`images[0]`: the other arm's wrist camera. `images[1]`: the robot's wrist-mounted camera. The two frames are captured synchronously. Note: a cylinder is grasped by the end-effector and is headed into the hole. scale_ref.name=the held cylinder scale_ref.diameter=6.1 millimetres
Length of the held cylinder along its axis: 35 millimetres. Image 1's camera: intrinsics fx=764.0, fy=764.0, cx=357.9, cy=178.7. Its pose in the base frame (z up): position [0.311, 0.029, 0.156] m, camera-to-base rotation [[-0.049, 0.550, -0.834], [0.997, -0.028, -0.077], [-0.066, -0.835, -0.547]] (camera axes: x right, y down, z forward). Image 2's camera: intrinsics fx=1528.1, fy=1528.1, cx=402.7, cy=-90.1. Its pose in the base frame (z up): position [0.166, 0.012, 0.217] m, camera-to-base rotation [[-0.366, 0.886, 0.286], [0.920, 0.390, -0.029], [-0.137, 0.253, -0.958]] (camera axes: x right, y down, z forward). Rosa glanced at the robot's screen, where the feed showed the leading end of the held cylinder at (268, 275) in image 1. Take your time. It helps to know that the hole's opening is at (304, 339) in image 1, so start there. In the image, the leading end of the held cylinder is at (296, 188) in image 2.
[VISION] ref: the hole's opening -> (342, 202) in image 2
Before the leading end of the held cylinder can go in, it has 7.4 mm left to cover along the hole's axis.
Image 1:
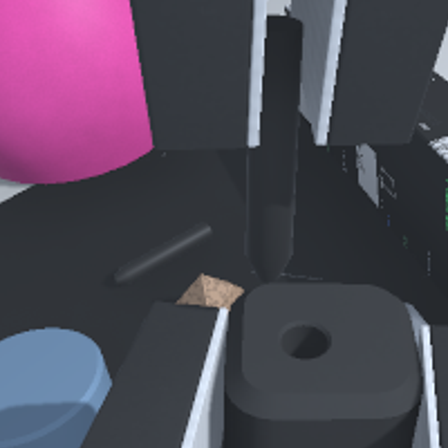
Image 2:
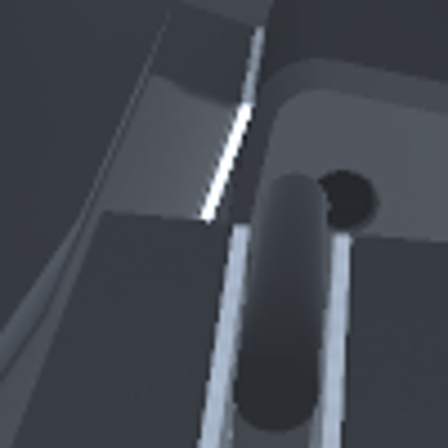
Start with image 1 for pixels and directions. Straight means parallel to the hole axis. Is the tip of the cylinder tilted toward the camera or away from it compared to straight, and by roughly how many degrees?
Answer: Toward the camera, 4°
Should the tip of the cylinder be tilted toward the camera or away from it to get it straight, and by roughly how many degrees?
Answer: Away from the camera, 4°
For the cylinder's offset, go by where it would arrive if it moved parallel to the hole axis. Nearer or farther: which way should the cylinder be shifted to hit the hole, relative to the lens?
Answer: Nearer
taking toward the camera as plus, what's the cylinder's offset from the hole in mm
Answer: -4.1 mm
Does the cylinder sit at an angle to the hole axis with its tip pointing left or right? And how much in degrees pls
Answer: right, 1°
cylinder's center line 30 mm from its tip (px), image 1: (275, 64)
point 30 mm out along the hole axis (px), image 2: (334, 385)
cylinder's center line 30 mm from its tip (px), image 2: (279, 356)
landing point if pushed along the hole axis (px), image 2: (299, 151)
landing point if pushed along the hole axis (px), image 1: (266, 316)
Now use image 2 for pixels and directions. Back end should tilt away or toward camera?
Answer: away
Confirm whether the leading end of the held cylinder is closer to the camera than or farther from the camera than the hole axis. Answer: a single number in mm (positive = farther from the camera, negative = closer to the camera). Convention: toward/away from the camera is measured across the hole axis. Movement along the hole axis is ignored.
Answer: -5.2
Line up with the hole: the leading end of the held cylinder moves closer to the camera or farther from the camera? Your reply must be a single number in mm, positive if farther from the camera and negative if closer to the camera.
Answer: +5.2
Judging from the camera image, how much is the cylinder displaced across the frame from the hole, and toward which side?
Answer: 4.5 mm toward the left
